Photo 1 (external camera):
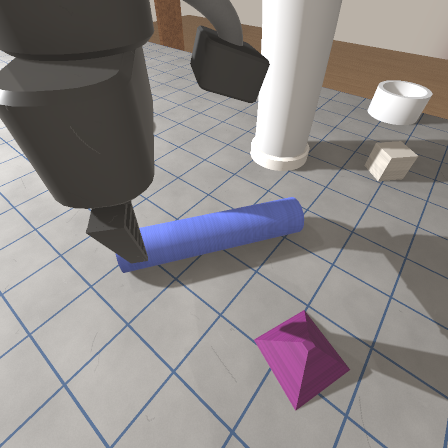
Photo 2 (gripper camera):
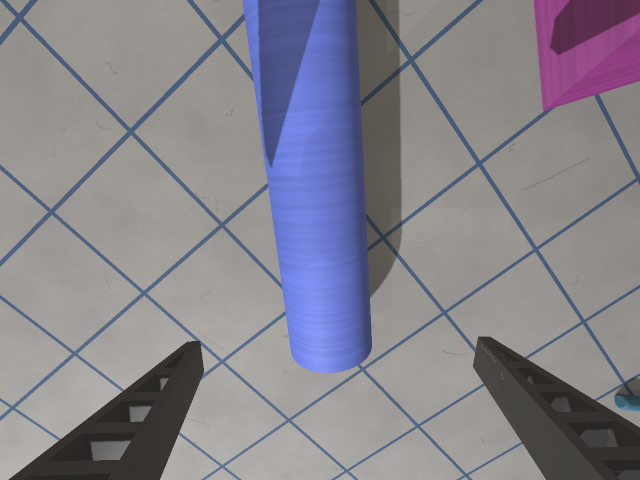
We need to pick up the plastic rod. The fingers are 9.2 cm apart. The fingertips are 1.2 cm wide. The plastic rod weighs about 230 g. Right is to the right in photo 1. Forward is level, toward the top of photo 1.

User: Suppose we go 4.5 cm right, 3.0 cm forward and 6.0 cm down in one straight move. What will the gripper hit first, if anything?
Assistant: Nothing
